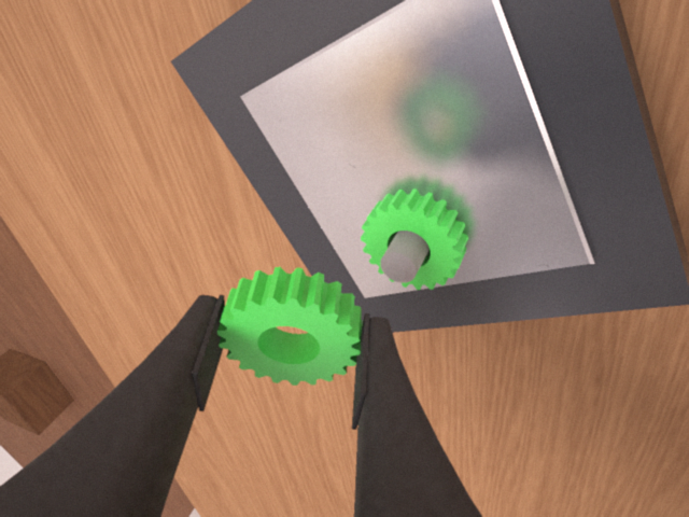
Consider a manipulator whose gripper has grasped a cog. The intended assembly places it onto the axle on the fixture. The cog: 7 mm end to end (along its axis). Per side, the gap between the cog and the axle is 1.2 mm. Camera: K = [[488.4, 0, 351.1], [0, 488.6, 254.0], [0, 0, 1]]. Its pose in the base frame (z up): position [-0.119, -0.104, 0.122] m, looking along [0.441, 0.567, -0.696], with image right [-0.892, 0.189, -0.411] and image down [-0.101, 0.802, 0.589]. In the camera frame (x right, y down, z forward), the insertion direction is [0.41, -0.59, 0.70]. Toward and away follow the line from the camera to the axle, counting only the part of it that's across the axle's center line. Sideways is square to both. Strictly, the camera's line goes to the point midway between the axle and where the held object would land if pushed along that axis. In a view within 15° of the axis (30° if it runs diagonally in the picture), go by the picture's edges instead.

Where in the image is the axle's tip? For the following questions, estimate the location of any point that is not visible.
(395, 272)

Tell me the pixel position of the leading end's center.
(294, 315)

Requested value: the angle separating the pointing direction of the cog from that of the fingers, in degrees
0.0°

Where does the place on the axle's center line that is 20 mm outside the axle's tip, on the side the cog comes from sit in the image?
(362, 330)

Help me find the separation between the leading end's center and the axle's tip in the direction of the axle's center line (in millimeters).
28 mm

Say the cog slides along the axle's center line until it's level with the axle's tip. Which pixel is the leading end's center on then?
(353, 235)

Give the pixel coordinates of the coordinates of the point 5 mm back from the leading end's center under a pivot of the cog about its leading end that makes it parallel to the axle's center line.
(281, 332)

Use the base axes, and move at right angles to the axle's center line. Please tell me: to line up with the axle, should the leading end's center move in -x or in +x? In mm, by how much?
-x, 9 mm

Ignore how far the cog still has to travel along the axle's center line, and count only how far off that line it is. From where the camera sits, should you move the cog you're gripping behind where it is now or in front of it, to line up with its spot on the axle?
Behind

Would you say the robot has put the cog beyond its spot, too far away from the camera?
No

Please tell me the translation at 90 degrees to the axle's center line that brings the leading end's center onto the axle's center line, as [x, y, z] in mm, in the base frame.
[-9.2, 10.2, 0.0]

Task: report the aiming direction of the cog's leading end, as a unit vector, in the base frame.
[0.34, -0.12, -0.93]

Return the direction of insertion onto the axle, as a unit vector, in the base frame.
[0.00, 0.00, -1.00]

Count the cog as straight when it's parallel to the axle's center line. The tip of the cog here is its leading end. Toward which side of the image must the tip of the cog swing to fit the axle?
Right

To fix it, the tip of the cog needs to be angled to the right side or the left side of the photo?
It needs to be angled to the right side.
